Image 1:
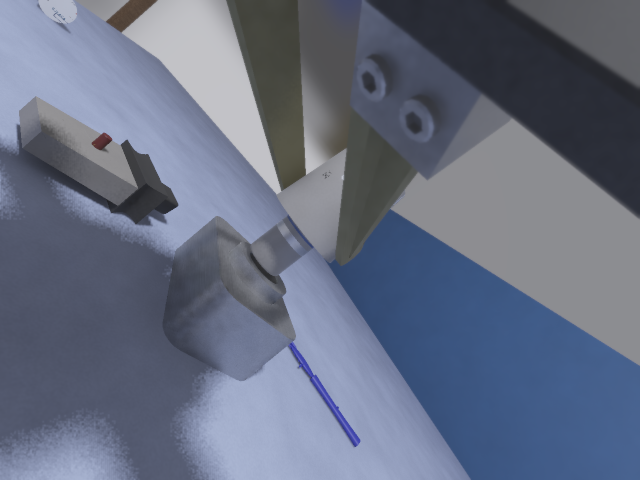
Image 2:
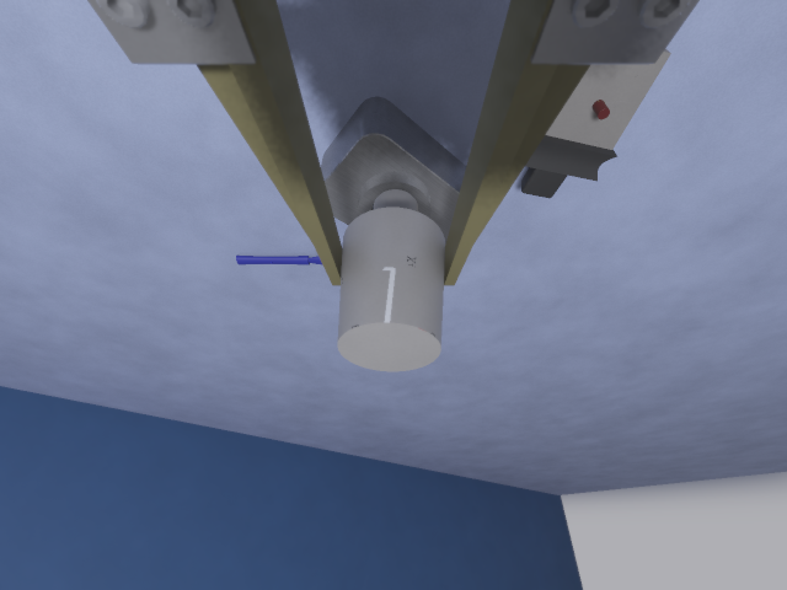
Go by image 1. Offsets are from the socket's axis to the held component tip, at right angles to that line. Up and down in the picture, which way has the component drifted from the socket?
Up
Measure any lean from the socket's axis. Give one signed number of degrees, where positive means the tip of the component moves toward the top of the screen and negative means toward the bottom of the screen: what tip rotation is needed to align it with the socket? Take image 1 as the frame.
-2
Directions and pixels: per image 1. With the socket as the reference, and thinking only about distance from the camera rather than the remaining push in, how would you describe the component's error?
Closer to the camera than the target
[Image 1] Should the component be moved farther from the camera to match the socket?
Yes
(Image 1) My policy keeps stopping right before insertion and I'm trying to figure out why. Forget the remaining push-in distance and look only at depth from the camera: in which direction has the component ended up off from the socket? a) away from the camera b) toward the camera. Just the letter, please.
b
